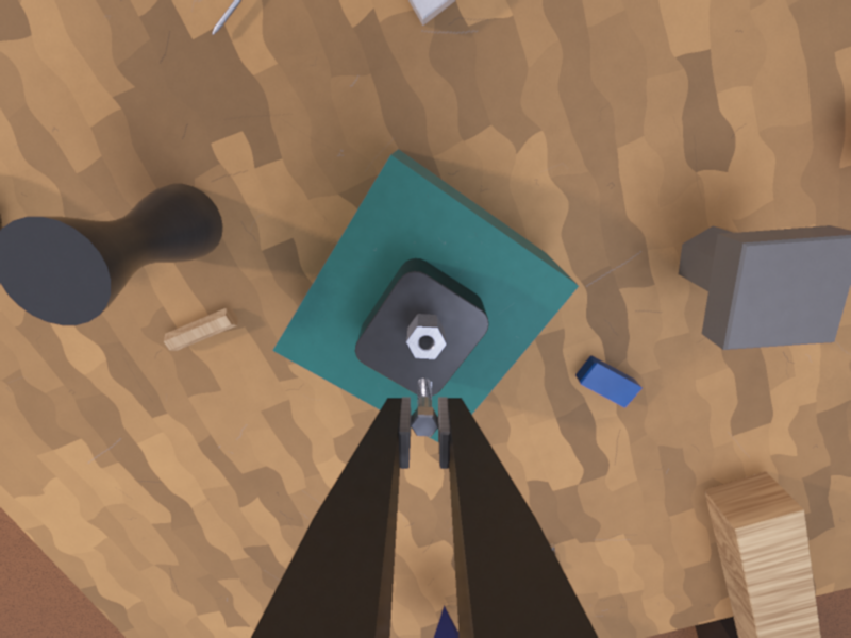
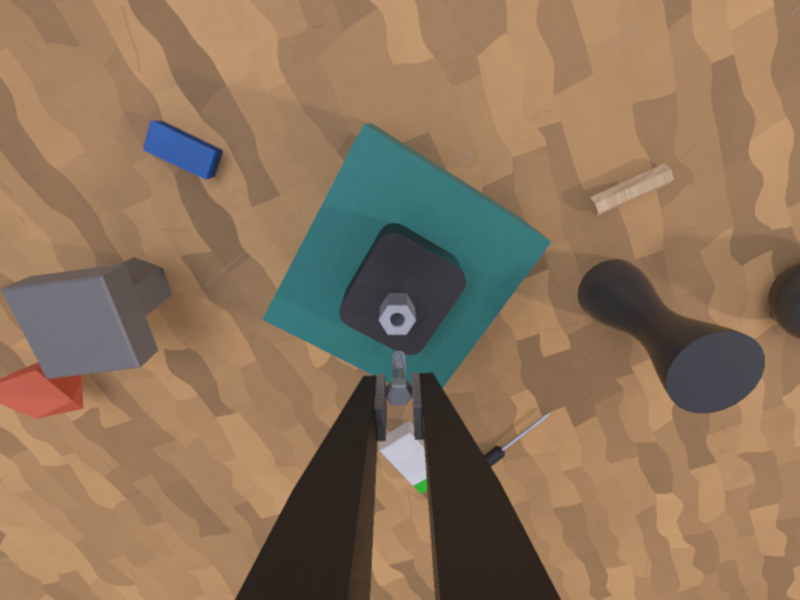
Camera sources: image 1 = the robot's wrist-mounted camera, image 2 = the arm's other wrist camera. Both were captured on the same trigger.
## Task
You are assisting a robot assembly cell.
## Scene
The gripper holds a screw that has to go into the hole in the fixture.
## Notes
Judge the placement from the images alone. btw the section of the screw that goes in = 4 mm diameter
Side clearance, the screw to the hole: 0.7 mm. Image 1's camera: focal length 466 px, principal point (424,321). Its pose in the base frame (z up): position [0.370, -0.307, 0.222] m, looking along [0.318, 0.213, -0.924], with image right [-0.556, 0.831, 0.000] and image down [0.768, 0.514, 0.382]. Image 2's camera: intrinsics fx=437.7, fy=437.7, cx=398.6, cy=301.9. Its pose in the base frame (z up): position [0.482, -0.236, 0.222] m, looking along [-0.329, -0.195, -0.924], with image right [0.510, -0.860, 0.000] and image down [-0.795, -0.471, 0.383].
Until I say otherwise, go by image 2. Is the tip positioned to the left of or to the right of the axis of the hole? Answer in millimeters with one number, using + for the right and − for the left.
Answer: 1
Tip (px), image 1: (424,383)
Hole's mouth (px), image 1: (426,343)
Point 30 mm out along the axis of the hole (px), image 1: (426,389)
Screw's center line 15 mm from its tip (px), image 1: (424,413)
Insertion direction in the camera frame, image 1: [0.00, -0.38, 0.92]
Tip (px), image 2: (398,356)
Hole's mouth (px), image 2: (397,320)
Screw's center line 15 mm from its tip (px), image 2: (398,384)
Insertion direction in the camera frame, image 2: [0.00, -0.38, 0.92]
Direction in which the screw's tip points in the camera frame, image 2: [0.00, -0.38, 0.92]
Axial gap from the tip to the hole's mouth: 26 mm
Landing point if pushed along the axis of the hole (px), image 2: (398,319)
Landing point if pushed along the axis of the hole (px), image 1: (424,343)
